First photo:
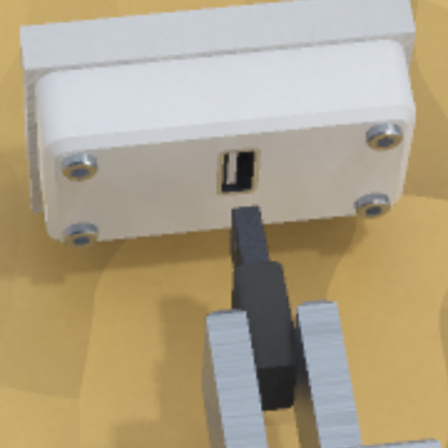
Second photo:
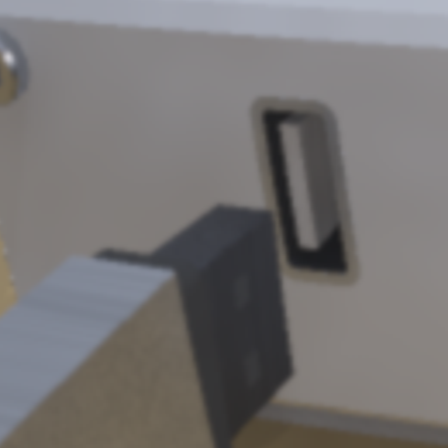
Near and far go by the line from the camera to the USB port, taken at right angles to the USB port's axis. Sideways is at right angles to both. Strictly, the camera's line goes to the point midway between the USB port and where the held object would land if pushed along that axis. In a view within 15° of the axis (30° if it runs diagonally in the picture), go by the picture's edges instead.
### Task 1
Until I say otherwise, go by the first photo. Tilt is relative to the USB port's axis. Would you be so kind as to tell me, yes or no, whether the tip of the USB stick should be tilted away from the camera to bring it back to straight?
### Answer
No
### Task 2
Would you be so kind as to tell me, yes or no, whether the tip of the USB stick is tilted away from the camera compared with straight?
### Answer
Yes
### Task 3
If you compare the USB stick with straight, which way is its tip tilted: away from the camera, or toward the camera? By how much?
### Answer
Away from the camera, 6 degrees
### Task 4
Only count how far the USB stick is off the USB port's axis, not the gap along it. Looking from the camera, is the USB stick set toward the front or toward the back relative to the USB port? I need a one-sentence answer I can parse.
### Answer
It is set toward the back.
